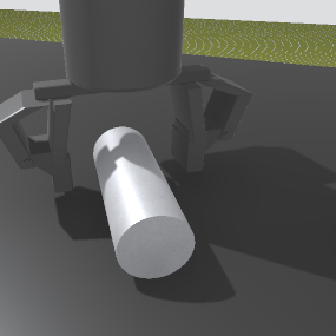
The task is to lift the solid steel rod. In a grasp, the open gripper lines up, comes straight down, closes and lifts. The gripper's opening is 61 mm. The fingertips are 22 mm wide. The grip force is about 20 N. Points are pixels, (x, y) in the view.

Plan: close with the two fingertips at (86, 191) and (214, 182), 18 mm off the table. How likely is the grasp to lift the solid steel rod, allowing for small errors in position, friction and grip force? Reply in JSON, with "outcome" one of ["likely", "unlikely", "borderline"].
{"outcome": "borderline"}
